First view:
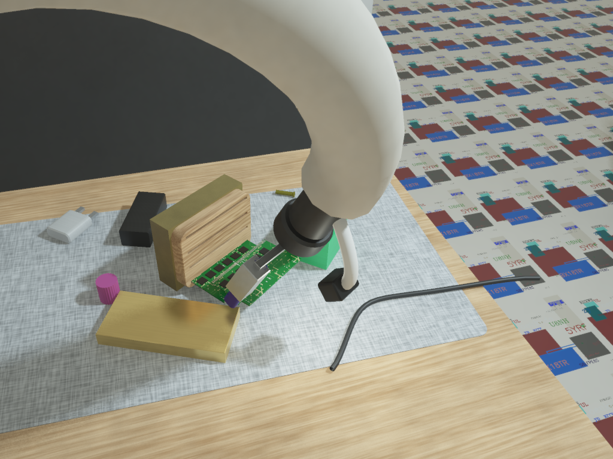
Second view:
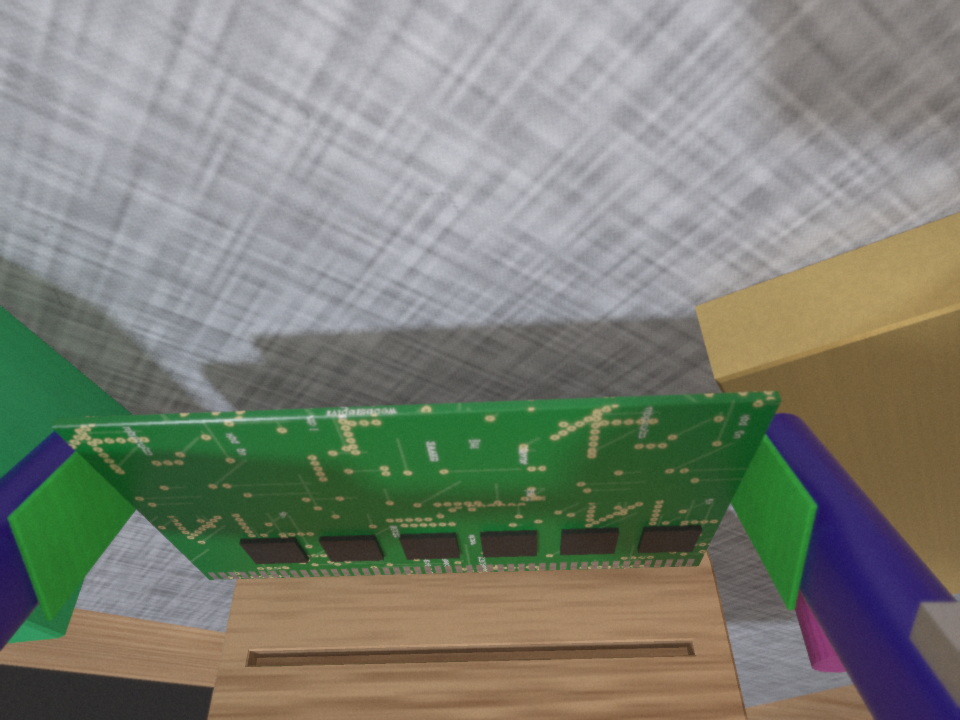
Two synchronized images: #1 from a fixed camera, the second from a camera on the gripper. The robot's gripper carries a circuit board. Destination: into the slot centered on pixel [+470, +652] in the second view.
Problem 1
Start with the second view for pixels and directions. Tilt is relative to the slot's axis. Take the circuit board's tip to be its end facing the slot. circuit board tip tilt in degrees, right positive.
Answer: 2

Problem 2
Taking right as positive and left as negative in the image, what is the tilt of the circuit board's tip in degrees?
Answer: 2°

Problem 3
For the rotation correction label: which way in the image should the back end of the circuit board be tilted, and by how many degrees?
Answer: Right, 2°

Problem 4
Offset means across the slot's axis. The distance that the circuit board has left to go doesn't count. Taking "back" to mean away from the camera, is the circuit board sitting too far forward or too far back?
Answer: too far back

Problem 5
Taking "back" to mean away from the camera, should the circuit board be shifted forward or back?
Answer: forward

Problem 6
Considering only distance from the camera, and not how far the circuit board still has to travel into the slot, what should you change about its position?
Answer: Move it closer to the camera

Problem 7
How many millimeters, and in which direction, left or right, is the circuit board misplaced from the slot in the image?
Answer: 1.7 mm, left
